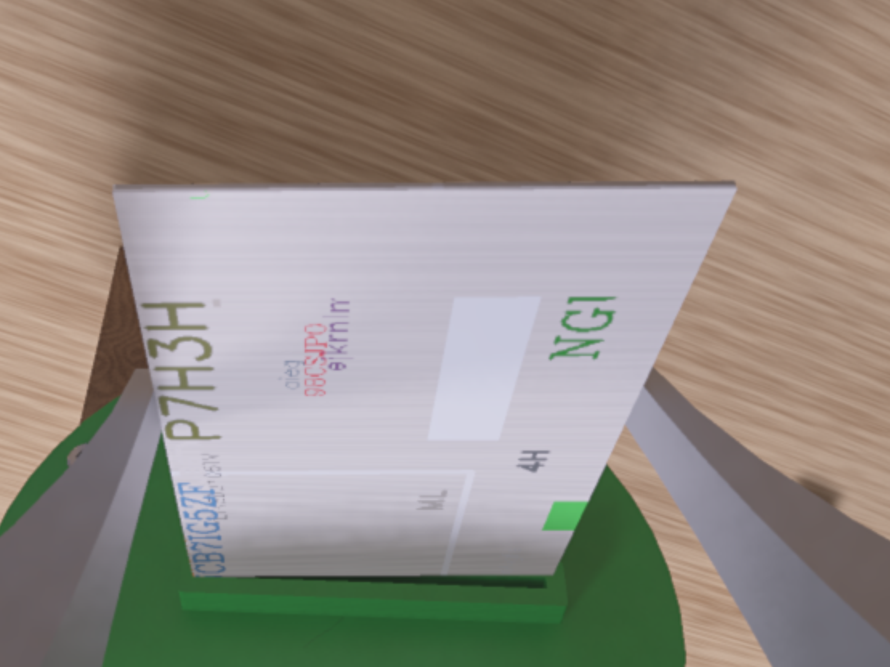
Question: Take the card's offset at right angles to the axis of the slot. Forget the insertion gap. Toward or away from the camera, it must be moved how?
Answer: Away from the camera
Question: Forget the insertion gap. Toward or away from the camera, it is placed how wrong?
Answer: Too much toward the camera
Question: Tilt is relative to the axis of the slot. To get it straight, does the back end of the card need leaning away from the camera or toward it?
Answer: Away from the camera
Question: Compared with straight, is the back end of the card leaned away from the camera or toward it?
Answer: Toward the camera
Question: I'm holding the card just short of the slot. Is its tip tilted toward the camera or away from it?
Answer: Away from the camera.
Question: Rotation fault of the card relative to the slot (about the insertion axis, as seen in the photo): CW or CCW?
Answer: CCW
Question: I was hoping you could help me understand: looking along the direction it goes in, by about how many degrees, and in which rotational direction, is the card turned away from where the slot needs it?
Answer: 2.8° counterclockwise
